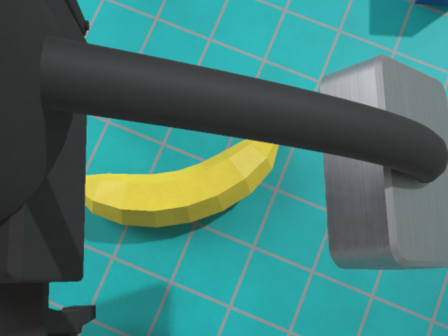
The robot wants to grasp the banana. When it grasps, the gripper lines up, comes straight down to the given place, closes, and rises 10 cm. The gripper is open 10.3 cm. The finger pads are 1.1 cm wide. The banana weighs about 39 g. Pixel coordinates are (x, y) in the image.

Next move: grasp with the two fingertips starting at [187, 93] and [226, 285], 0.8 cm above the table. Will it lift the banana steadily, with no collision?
Yes
